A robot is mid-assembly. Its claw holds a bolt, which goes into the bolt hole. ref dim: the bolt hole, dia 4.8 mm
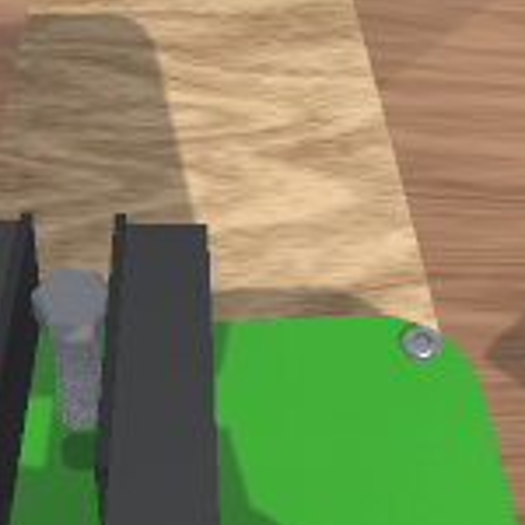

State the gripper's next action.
Swing the bolt's back end 3 deg left and 3 deg to the near side, pivoting on its tip. Move the bolt 0.08 cm to the near side. Then guide it straight in.
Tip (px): (79, 413)
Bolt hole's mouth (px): (82, 451)
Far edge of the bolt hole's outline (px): (79, 431)
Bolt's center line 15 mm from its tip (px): (74, 314)
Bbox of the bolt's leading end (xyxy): [57, 397, 100, 430]
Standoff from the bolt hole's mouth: 0.60 cm
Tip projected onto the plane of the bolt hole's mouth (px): (83, 444)
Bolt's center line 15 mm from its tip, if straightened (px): (67, 321)
